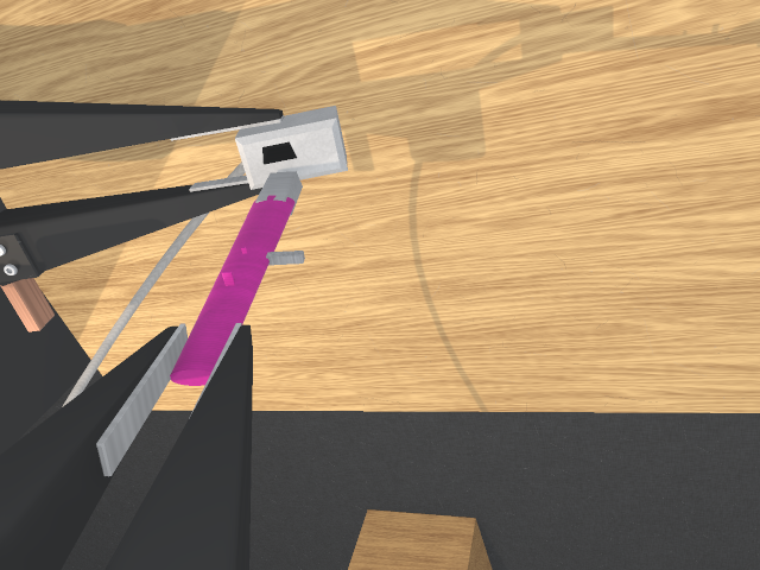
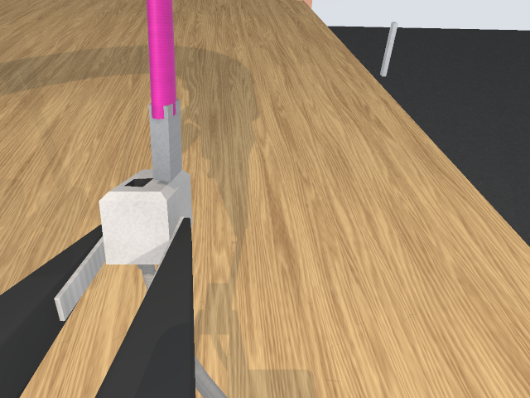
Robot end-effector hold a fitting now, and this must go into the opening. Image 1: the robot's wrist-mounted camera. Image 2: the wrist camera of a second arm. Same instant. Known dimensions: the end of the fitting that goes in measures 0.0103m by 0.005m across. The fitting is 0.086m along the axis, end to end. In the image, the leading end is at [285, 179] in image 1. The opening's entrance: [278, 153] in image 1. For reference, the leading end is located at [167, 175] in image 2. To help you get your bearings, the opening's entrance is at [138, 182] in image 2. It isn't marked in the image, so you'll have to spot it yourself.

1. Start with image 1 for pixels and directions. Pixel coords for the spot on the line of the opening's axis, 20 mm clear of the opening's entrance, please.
[272, 175]

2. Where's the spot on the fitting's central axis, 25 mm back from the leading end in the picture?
[267, 218]

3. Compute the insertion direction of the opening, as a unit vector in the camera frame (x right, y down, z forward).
[-0.08, -0.50, 0.86]

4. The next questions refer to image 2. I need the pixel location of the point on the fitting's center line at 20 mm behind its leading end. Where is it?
[164, 99]

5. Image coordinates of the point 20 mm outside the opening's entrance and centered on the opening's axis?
[132, 106]

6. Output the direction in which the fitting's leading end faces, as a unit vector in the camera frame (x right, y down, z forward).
[-0.06, 0.91, 0.40]

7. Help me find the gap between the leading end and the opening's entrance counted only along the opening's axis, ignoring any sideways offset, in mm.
1.9

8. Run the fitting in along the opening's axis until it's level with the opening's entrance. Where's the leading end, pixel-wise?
[167, 182]

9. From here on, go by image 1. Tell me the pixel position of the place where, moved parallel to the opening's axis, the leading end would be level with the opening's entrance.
[285, 177]

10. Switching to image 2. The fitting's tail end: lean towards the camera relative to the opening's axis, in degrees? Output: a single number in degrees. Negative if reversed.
9

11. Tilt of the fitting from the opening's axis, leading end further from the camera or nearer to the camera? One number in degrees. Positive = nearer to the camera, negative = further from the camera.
-9

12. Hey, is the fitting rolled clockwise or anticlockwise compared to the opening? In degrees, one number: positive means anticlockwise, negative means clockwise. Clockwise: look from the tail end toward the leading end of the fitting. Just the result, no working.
-5

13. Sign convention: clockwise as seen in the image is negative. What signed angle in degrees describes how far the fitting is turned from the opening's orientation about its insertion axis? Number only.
-5

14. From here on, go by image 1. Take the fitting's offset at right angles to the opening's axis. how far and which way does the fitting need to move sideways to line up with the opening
3.8 mm left

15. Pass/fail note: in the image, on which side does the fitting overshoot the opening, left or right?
Right
